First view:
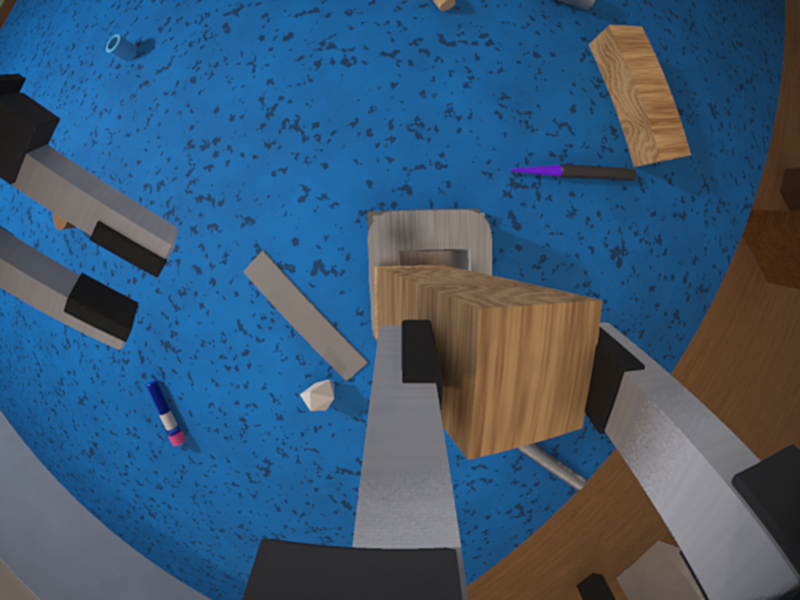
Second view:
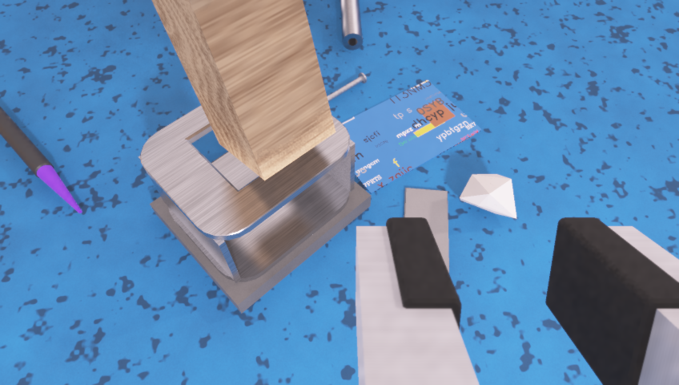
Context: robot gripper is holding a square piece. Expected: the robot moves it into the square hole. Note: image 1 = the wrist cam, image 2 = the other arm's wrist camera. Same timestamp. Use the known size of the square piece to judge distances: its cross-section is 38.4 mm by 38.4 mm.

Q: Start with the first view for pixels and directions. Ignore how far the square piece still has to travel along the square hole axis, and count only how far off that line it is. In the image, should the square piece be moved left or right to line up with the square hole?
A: Right
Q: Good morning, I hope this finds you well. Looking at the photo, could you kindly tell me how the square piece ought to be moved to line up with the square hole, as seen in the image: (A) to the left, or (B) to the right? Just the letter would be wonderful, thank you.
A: B
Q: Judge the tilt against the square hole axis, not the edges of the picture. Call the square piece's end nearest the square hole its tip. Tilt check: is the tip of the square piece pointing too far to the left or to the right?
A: left
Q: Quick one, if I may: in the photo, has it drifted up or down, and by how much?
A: Down, 7 mm
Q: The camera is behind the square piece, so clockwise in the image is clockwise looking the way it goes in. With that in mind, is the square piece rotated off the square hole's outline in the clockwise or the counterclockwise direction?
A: It's rotated off in the clockwise direction.
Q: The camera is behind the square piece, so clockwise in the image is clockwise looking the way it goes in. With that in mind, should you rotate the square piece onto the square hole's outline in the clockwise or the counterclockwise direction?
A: Rotate it in the counterclockwise direction.
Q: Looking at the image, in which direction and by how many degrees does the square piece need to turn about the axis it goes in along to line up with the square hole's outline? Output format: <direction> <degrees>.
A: counterclockwise 2.0
